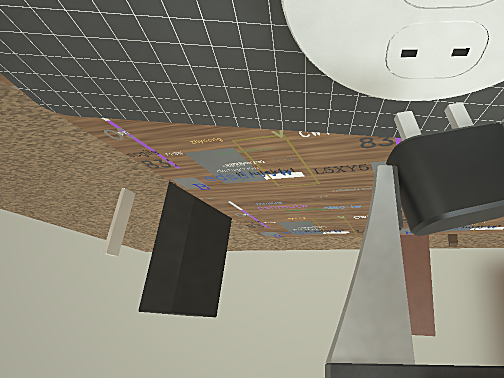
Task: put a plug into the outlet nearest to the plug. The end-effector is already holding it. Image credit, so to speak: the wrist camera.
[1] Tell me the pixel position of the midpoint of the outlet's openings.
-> [434, 52]

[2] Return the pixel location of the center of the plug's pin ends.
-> [427, 109]

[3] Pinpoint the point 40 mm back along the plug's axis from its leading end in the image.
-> [467, 201]

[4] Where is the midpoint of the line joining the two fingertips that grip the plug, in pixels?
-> [460, 172]

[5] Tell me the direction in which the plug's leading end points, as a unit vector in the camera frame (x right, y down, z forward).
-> [-0.24, -0.90, 0.37]

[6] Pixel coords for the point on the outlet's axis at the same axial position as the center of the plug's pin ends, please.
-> [440, 114]

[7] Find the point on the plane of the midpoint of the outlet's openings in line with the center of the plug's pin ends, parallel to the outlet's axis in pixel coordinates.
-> [423, 47]

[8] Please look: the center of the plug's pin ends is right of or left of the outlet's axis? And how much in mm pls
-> Left, 4.5 mm

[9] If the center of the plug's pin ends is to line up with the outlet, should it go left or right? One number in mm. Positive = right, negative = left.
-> +4.5

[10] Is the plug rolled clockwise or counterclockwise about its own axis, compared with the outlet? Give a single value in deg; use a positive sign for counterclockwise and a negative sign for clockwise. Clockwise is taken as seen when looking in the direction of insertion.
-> -10

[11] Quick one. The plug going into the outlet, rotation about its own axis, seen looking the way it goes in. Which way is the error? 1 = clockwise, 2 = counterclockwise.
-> 1

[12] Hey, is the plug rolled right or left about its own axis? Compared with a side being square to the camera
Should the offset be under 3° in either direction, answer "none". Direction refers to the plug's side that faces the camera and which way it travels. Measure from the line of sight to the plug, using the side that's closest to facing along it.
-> Right

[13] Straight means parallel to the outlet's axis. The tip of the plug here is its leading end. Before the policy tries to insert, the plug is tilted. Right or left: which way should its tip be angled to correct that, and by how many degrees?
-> Right, 16 degrees

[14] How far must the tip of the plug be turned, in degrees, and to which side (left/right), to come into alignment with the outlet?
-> 16 degrees, right

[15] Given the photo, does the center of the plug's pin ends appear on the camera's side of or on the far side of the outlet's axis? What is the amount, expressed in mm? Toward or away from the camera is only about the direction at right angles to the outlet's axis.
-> Camera's side, 4.4 mm

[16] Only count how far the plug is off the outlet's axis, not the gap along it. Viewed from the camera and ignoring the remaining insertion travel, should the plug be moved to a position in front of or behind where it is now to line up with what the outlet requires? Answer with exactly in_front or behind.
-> behind
